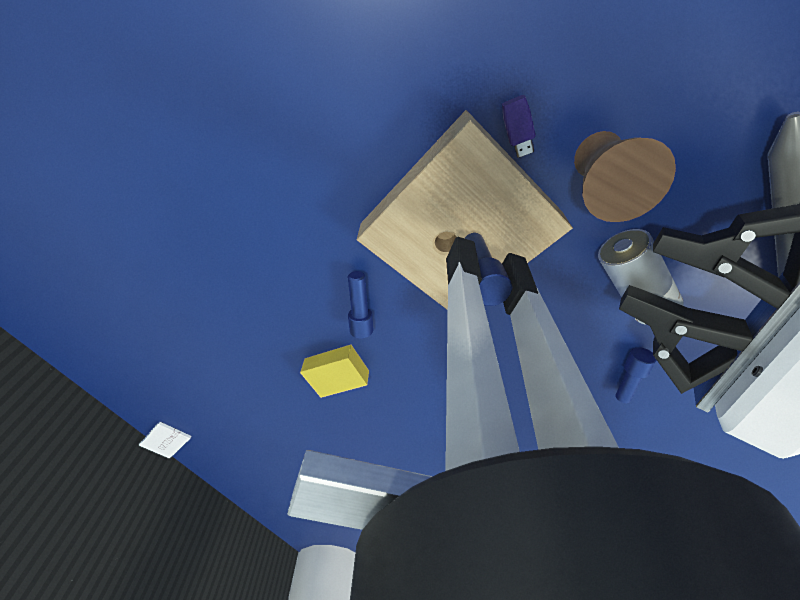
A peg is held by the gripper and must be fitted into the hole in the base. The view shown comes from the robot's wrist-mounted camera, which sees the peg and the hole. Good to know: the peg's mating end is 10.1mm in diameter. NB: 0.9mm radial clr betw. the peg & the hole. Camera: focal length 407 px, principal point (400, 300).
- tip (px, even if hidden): (472, 241)
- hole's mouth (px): (446, 243)
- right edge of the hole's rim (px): (458, 241)
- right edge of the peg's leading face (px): (481, 239)
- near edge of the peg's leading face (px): (471, 233)
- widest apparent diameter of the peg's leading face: 18 px
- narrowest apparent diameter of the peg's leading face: 15 px
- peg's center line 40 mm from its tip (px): (491, 287)
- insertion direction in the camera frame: [0.04, -0.60, 0.80]
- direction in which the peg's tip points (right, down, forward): [-0.04, -0.58, 0.82]
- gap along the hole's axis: 8.4 mm
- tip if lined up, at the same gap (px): (447, 251)
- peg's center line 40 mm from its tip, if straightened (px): (482, 289)
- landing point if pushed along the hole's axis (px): (471, 233)
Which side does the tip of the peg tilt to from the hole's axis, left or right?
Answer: left
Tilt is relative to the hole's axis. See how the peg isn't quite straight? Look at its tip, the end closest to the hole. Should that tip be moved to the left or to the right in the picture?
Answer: Right
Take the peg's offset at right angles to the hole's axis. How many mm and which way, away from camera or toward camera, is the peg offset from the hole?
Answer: 3.3 mm toward the camera.
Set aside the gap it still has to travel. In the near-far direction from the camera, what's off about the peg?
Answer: It's too near the camera.
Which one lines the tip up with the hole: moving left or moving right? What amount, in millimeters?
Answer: left, 12.8 mm
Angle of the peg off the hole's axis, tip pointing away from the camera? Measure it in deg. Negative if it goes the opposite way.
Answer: 1
